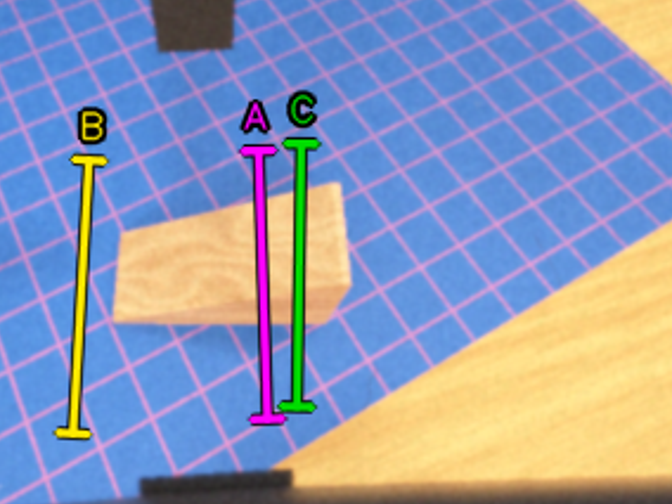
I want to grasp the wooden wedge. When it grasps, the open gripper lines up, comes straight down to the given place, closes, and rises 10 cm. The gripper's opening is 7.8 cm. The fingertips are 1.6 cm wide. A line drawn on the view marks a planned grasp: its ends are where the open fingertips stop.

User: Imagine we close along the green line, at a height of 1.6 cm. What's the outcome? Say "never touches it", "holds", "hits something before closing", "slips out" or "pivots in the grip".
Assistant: holds
